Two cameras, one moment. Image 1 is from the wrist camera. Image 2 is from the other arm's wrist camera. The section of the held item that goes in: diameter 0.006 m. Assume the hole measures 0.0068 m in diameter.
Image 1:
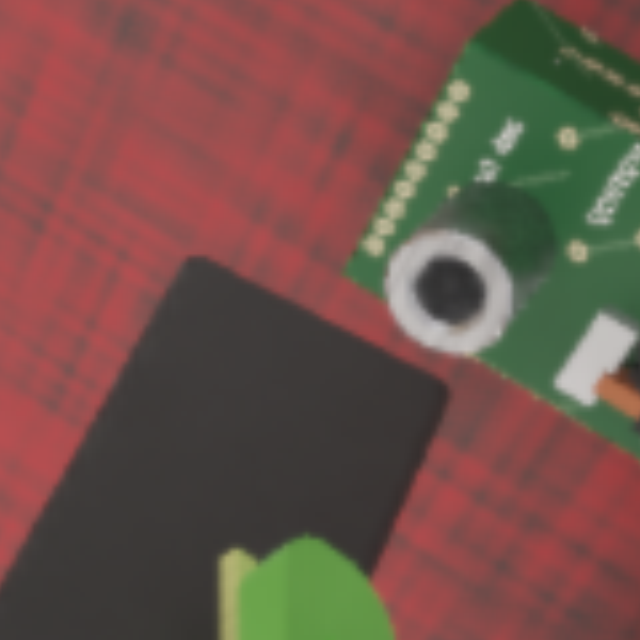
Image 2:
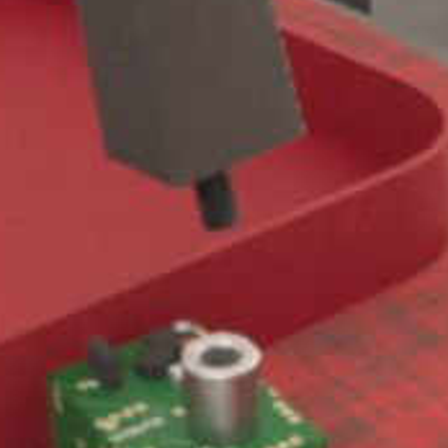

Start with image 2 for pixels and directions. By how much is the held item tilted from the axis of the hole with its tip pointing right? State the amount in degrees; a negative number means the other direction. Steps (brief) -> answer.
Tip at (221, 223)
30 mm back along its center line: (179, 35)
If it were straight, that would be at (215, 37)
The difference has a component of 35.5 px left
At about 7.06 px/mm, that's 35.5 / 7.06 = 5.0 mm
Its rear end leans asin(5.0 / 30) = 10° that way, so its tip points right
Answer: +10

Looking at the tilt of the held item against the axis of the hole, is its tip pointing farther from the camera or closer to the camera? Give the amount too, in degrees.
5 degrees closer

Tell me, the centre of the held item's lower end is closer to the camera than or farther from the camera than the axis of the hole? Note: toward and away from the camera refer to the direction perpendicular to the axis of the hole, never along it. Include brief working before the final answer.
Image 2: tip at (221, 223), hole at (219, 353)
Image 1: tip at (294, 363), hole at (446, 294)
Let g be the gap along the axis, d the offset away from image 2's camera, and s the offset to the right in image 2
s ≈ 0.9 mm
In image 2 it looks 19.1 mm out along the axis: 0.83 g + 0.56 d = 19.1
In image 1 it looks -5.6 mm across the axis (right is positive): 0.93 d - 0.36 s = -5.6
Solving: g = 26.8 mm, d = -5.7 mm
Answer: Closer
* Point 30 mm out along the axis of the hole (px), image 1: (322, 433)
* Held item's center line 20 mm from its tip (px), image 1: (239, 473)
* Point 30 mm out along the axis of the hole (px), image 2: (213, 186)
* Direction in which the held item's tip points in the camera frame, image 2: [0.18, 0.93, 0.32]
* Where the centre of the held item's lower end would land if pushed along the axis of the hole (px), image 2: (226, 373)
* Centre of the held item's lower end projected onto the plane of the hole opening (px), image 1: (407, 247)

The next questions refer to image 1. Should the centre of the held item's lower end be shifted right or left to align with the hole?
Right

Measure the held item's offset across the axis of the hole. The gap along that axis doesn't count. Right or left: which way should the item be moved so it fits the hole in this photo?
right
